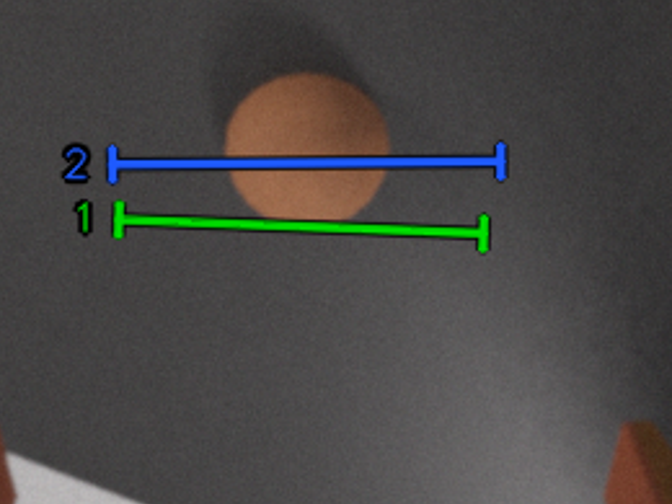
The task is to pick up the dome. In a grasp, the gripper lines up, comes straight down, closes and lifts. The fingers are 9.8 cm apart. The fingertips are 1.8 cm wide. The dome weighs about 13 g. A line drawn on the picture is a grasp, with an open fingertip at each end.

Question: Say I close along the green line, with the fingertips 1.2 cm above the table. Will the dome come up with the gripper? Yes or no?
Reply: No
